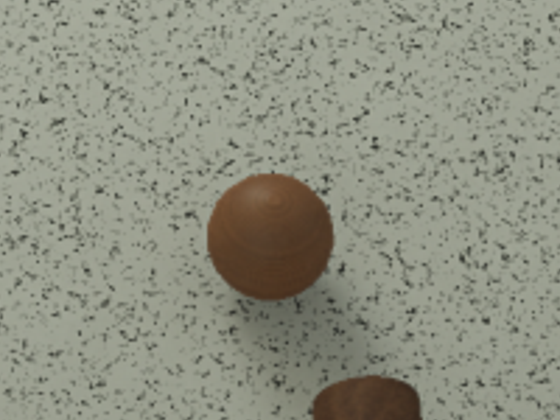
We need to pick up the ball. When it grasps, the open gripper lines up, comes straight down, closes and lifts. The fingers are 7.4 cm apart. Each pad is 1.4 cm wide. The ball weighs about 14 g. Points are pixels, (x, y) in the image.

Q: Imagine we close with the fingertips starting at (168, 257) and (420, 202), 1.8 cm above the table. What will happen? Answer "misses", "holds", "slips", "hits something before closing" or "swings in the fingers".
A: holds
